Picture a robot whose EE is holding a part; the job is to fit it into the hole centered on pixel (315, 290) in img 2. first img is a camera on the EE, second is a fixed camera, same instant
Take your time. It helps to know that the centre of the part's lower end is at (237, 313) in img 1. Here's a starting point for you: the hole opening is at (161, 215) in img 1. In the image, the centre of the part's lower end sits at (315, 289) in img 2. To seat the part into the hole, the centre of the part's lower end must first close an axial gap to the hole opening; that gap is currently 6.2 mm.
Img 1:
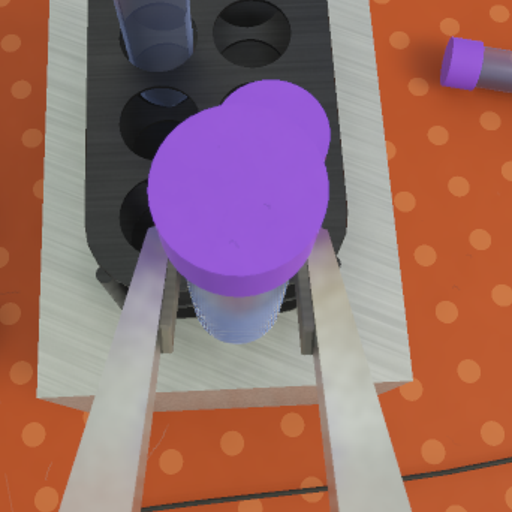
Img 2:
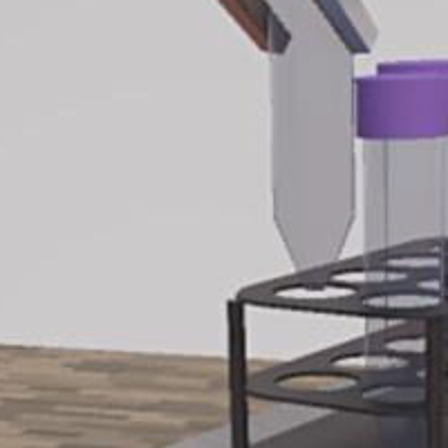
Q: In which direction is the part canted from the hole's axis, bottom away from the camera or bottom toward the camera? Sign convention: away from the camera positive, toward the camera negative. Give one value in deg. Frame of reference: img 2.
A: 0
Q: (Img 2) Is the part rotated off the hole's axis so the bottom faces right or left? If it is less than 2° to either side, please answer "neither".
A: neither
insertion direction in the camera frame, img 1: [0.01, 0.32, 0.95]
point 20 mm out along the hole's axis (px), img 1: (154, 192)
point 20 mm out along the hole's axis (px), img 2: (313, 214)
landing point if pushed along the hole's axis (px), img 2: (316, 314)
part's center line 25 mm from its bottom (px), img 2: (313, 187)
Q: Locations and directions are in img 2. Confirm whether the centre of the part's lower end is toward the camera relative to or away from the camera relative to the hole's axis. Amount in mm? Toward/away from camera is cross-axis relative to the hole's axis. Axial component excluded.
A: 33.8 mm toward
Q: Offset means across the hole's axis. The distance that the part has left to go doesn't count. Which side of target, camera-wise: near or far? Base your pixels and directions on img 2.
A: Near.
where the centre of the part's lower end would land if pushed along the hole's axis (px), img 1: (237, 317)
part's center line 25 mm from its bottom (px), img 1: (237, 294)
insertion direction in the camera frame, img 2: [0.04, 0.96, 0.27]
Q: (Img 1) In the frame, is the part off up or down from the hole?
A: down
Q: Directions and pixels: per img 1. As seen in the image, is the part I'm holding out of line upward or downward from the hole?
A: downward
